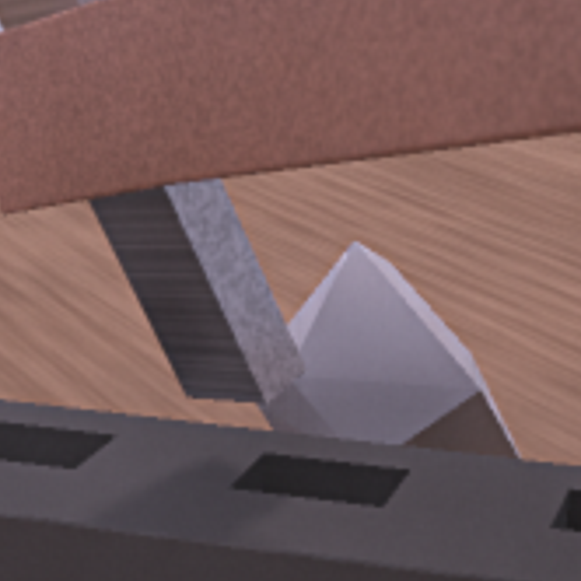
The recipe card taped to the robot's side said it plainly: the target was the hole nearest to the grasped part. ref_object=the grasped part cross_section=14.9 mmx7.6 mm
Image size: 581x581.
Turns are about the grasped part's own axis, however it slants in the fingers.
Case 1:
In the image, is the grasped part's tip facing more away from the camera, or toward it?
Away
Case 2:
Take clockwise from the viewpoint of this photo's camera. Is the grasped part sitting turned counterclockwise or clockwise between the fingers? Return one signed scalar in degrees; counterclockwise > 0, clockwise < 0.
-2
